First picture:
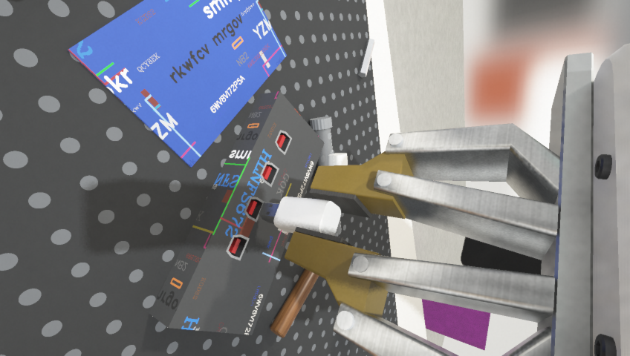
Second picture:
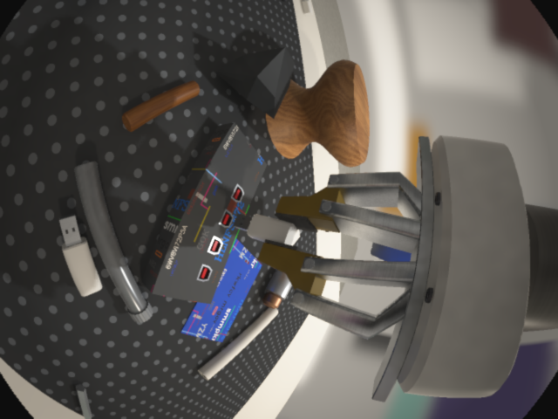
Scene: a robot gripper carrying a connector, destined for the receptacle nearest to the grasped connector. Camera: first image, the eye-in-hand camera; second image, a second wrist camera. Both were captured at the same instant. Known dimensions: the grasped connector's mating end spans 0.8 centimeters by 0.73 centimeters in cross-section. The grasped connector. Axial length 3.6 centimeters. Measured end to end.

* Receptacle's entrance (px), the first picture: (254, 208)
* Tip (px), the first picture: (266, 211)
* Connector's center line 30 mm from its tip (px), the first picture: (318, 218)
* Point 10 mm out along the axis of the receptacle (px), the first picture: (269, 211)
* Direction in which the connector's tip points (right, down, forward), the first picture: [-0.76, -0.01, 0.65]
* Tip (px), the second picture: (238, 221)
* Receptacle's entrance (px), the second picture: (227, 219)
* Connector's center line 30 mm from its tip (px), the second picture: (281, 233)
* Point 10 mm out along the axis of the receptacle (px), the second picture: (238, 222)
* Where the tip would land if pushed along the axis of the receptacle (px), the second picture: (227, 219)
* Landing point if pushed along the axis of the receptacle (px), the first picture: (252, 208)
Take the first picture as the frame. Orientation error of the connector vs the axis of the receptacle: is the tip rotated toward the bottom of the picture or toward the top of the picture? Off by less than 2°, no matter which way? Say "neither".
Down
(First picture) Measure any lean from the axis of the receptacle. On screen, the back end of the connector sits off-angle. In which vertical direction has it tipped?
Up
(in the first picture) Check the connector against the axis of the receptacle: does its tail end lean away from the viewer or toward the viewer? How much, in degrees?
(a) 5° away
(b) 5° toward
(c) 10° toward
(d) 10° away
b
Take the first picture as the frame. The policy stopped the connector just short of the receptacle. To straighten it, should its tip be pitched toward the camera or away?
Its tip should be pitched toward the camera.
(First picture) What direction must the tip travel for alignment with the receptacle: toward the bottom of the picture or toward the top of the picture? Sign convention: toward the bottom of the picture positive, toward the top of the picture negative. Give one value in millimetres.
-0.4
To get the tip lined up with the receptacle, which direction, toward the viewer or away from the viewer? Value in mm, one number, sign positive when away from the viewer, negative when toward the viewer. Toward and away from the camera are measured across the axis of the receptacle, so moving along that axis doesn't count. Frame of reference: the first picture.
0.7
